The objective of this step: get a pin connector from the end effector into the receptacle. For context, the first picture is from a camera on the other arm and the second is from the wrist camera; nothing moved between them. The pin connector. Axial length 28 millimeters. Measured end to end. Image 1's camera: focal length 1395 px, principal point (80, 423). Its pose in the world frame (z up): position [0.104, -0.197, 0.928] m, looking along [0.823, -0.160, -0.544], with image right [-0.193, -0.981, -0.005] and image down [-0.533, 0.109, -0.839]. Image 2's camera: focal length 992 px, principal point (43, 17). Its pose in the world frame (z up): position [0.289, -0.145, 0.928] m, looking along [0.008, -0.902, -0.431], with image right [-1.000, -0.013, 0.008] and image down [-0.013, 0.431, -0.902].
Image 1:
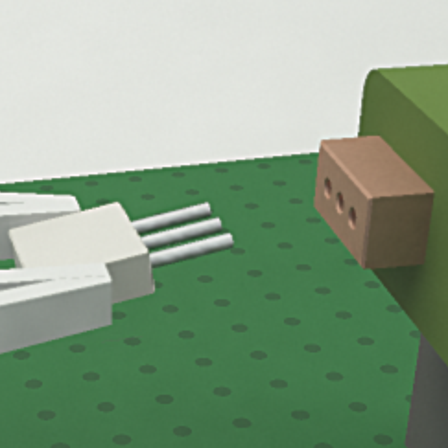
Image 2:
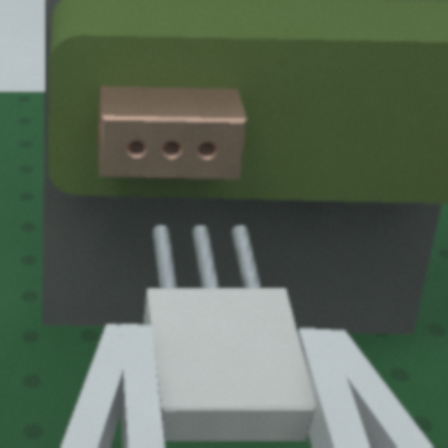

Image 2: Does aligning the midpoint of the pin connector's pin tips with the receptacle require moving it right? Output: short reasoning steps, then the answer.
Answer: Leading end at (200, 230), receptacle at (171, 149)
Gap along the axis ≈ 17.6 mm
Pushed straight in, it lands at (186, 154)
Its miss has a component of 13.0 px right
Scale that way ≈ 6.96 px/mm
Offset = 13.0 / 6.96 = 1.9 mm
Answer: No
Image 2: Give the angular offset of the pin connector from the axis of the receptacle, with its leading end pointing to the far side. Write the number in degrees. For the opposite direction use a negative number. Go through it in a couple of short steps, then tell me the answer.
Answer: If it were straight, the pin connector would be seen about 38° from end-on
It's seen about 48° from end-on
Its back end leans 48 - 38 = 10° to the far side, so its leading end points to the near side
Answer: -10
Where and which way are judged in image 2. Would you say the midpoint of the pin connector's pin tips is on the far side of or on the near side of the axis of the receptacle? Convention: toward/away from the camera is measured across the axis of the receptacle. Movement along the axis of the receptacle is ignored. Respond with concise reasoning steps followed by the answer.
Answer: Image 2: leading end at (200, 230), receptacle at (171, 149)
Image 1: leading end at (219, 224), receptacle at (339, 202)
Let g be the gap along the axis, d the offset away from image 2's camera, and s the offset to the right in image 2
s ≈ 1.9 mm
In image 2 it looks 10.7 mm out along the axis: 0.55 g + 0.83 d - 0.01 s = 10.7
In image 1 it looks 16.1 mm out along the axis: 0.94 g + 0.08 d - 0.33 s = 16.1
Solving: g = 17.7 mm, d = 1.2 mm
Answer: Far side
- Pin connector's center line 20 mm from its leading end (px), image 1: (77, 261)
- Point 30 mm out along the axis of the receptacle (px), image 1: (126, 220)
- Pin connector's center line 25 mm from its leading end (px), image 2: (231, 404)
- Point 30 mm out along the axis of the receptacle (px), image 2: (194, 290)
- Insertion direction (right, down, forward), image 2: [0.03, -0.43, 0.90]
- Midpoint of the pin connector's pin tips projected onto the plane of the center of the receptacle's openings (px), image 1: (344, 214)
